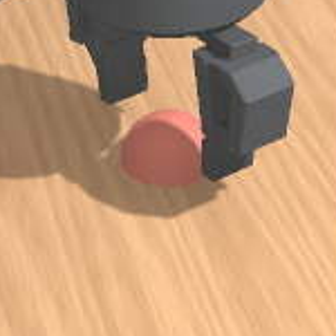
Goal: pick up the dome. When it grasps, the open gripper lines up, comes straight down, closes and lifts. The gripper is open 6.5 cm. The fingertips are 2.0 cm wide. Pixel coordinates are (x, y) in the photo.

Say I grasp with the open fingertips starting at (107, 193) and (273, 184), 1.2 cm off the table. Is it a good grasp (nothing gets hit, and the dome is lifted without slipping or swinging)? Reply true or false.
false
